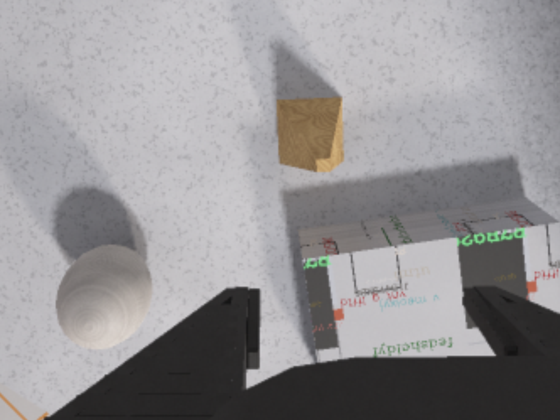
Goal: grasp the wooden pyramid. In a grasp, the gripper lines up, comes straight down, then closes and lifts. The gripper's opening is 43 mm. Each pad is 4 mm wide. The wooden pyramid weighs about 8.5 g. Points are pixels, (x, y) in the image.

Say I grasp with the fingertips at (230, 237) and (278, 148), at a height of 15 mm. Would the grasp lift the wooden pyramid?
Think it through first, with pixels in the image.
Way in: a finger hits the wooden pyramid at (303, 139).
Answer: No
